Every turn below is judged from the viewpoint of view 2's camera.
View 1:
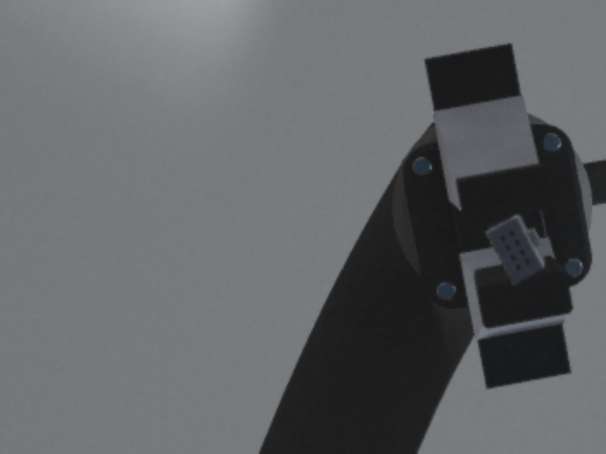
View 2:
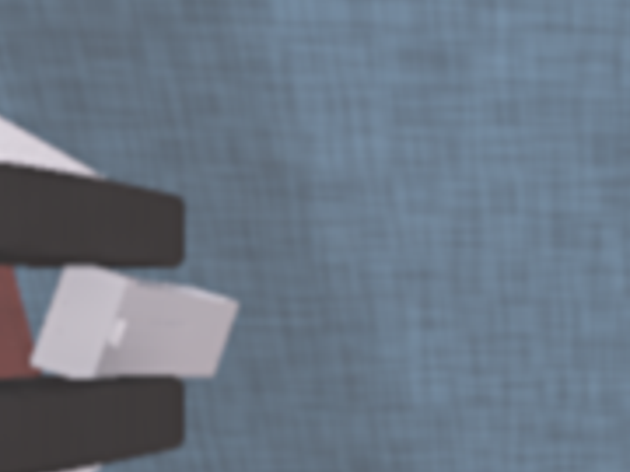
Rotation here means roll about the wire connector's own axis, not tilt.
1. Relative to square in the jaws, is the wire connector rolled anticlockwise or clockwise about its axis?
Clockwise
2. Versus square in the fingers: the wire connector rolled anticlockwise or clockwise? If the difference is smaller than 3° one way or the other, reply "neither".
Clockwise
